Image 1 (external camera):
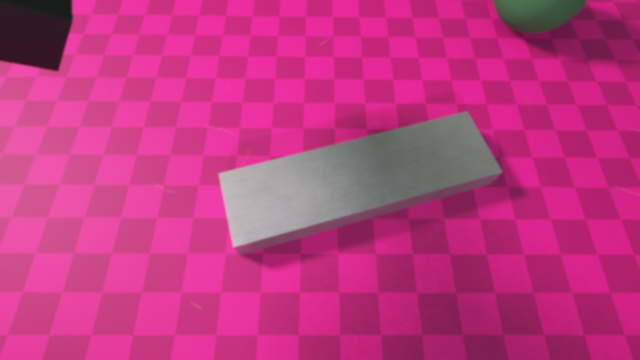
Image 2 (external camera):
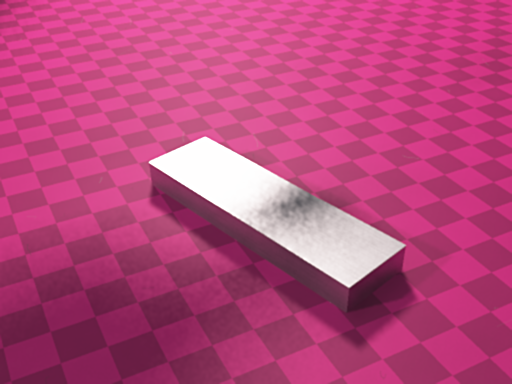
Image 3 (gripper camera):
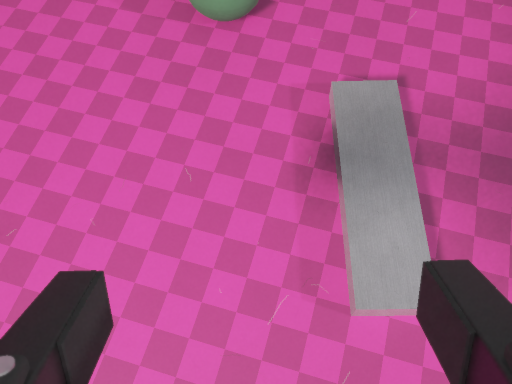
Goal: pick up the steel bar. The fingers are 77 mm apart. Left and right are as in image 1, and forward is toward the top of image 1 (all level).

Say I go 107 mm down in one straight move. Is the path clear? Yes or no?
No
